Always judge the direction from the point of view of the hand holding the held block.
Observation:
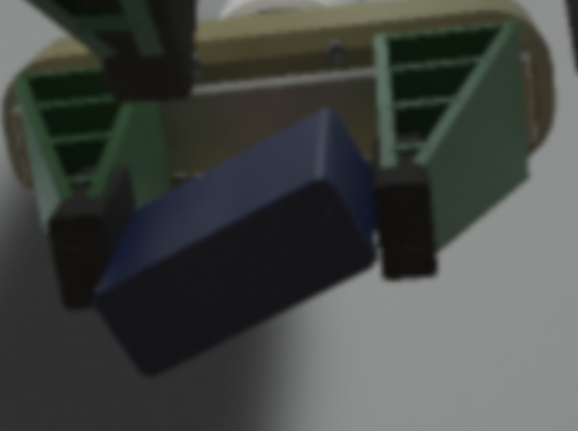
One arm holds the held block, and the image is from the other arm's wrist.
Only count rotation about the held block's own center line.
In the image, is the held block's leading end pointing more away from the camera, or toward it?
Toward
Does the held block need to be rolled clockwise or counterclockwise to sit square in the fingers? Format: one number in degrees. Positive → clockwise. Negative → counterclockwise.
-23
